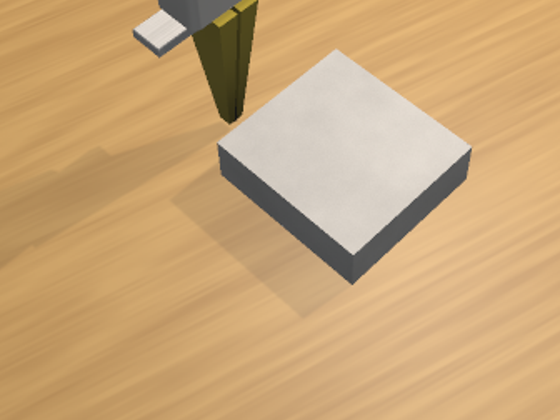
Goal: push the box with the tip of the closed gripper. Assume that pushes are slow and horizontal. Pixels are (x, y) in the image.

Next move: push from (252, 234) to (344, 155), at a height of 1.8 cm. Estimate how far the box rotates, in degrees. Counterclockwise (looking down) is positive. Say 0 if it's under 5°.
0
